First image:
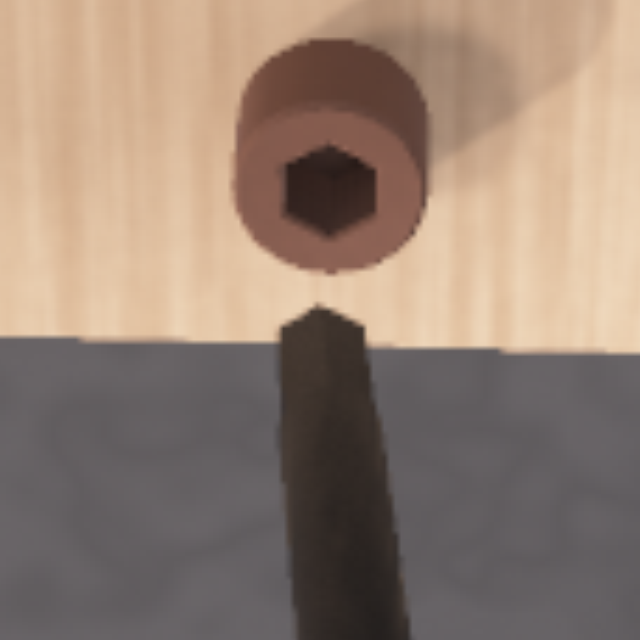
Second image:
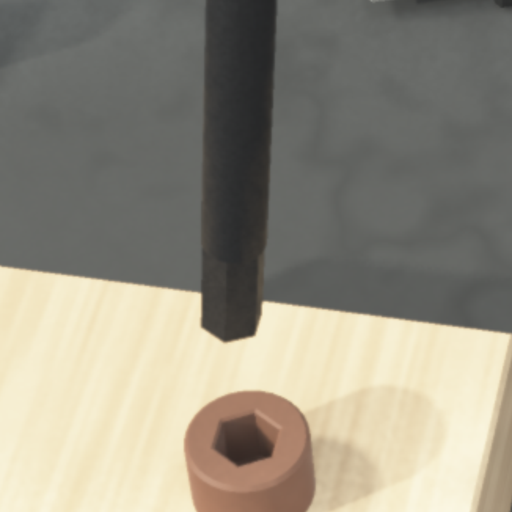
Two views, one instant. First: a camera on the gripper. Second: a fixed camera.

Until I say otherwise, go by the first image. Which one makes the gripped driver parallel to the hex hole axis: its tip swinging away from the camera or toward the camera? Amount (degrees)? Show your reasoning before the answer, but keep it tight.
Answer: If it were straight, the gripped driver would be seen about 33° from end-on
It's seen about 27° from end-on
Its back end leans 33 - 27 = 6° toward the camera, so its tip points away from the camera
So: 6° toward

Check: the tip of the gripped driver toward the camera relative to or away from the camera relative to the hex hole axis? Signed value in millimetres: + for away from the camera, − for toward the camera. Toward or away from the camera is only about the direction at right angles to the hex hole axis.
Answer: 0.0

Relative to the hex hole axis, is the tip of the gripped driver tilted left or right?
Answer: left
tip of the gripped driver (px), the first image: (320, 347)
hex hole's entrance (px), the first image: (329, 192)
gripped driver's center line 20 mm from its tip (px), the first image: (341, 527)
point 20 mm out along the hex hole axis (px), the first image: (318, 383)
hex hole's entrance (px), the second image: (246, 437)
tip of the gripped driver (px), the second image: (231, 323)
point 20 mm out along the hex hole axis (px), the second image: (227, 296)
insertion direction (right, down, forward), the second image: [0.01, 0.68, 0.73]
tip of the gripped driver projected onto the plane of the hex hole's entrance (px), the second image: (246, 437)
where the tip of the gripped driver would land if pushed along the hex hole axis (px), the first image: (329, 192)
